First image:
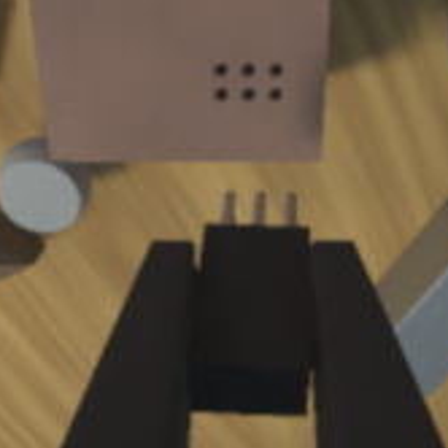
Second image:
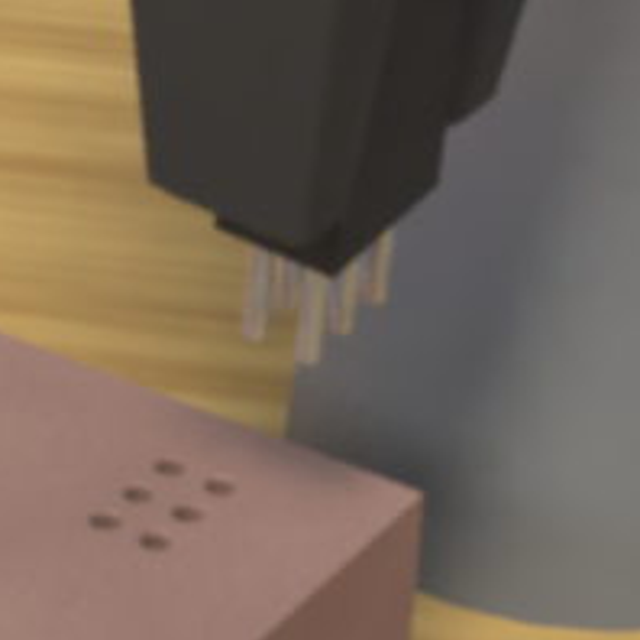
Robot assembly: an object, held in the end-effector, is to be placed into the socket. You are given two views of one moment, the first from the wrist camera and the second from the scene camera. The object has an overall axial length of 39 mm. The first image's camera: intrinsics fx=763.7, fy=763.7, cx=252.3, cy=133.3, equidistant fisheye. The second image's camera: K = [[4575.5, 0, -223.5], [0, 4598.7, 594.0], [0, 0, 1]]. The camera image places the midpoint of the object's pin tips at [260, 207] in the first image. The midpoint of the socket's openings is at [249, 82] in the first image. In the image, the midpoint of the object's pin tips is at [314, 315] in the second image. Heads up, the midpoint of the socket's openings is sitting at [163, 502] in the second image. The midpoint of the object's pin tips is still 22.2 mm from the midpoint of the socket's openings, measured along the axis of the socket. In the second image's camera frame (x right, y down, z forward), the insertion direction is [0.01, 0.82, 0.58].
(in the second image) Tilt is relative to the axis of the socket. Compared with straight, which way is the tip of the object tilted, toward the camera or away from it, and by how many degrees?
Away from the camera, 5°
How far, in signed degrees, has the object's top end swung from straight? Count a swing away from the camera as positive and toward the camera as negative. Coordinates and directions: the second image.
-5°
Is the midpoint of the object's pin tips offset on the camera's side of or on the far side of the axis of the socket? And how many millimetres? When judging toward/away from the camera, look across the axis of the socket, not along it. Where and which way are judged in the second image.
4.5 mm to the camera's side
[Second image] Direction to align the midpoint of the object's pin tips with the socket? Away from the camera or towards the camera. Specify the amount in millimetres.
4.5 mm away
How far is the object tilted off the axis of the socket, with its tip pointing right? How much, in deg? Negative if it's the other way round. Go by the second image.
-2
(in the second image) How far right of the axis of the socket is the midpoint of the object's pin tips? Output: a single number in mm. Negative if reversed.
11.6
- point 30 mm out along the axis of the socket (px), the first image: [248, 171]
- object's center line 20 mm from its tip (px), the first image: [254, 292]
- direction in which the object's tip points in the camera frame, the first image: [0.05, -0.56, 0.82]
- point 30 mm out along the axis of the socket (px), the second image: [178, 197]
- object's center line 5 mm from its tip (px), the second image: [320, 265]
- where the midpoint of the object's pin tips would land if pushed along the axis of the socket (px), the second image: [298, 539]
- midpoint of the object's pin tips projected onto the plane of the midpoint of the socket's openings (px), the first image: [259, 140]
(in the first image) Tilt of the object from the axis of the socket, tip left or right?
right
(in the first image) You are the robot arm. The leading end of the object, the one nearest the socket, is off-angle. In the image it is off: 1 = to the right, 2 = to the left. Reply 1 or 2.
1
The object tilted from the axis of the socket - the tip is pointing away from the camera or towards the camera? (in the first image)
towards
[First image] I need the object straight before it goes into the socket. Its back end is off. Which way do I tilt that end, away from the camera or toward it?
Toward the camera.
